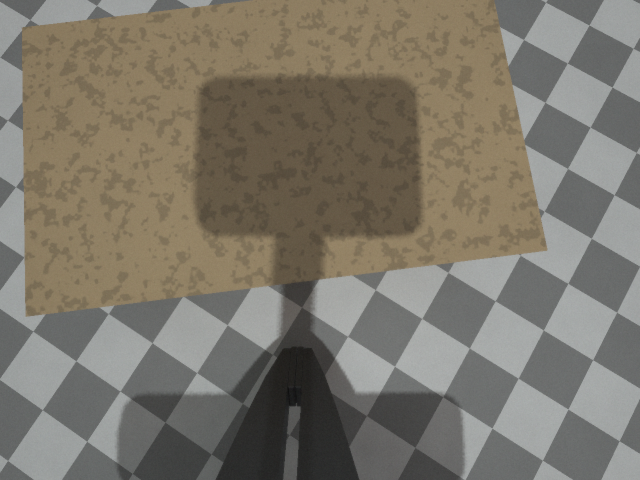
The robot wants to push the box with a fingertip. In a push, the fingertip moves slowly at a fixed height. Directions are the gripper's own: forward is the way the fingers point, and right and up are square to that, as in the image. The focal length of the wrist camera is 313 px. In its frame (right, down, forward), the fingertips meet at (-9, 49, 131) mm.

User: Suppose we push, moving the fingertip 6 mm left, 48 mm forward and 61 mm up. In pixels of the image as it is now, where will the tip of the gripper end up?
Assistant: (285, 176)

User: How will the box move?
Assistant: It slides along with almost no turn.
